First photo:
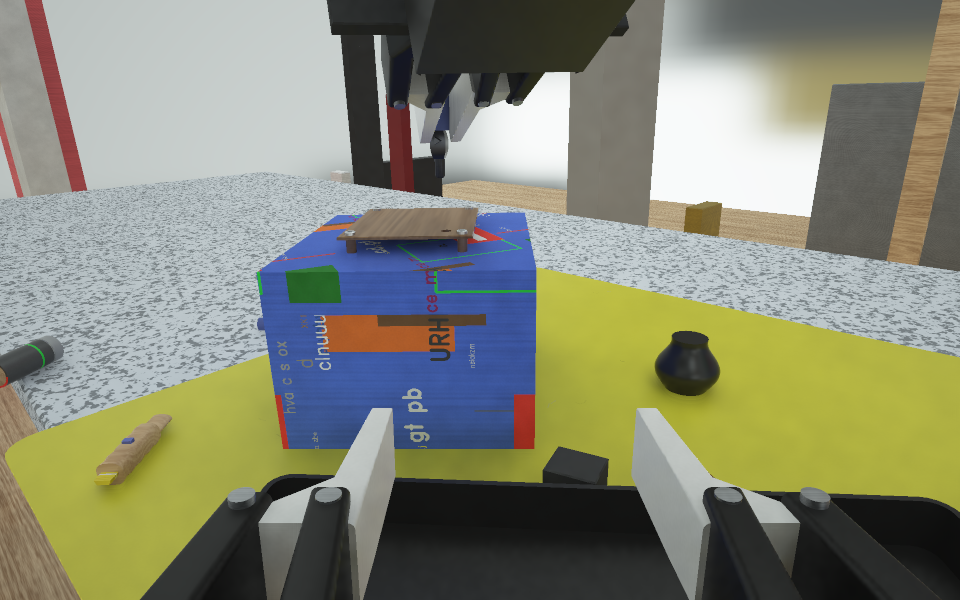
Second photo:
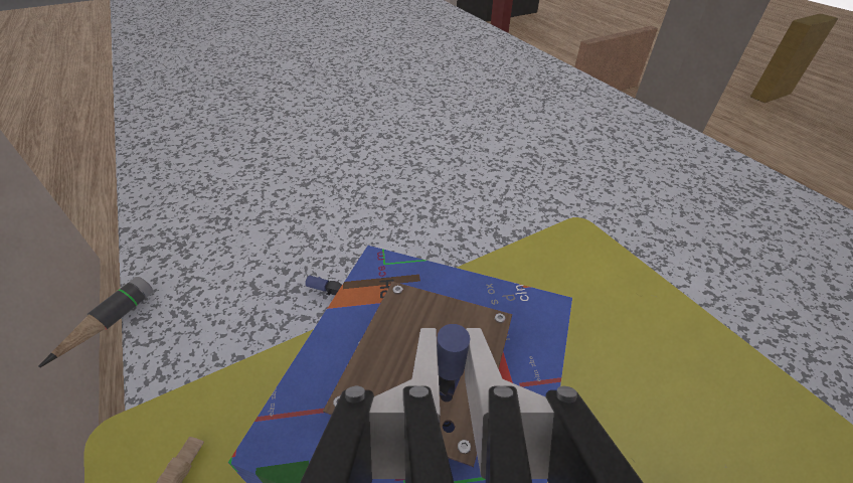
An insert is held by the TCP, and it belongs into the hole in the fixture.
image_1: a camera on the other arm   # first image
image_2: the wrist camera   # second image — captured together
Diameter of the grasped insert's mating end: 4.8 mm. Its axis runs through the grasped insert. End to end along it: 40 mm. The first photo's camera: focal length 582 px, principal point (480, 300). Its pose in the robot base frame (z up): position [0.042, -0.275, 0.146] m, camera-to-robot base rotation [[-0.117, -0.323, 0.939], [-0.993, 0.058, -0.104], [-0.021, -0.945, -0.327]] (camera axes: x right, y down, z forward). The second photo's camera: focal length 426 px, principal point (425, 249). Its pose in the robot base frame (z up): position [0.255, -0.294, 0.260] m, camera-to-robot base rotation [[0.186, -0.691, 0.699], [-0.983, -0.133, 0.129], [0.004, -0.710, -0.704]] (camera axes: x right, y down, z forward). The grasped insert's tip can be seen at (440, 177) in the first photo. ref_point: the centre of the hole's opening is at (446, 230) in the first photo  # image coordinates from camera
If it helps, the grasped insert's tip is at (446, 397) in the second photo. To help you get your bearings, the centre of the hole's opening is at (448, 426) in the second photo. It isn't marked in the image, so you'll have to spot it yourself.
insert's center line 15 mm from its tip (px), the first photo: (439, 145)
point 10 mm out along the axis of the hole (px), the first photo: (445, 211)
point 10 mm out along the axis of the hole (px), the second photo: (449, 415)
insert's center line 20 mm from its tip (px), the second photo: (449, 370)
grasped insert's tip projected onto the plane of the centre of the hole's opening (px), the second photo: (443, 426)
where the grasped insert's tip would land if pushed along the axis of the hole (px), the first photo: (442, 231)
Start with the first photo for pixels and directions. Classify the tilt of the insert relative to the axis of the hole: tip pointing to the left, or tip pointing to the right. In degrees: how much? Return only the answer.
1 degree left
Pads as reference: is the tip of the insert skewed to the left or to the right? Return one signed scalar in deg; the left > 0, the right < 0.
1
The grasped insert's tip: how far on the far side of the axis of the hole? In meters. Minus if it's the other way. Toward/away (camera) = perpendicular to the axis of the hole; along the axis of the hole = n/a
-0.001
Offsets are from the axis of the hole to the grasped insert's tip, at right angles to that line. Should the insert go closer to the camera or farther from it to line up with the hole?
Farther
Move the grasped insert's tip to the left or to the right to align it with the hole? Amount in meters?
0.002 m right
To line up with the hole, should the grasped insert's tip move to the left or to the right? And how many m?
0.002 m right
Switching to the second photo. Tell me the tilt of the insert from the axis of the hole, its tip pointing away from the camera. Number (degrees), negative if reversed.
1
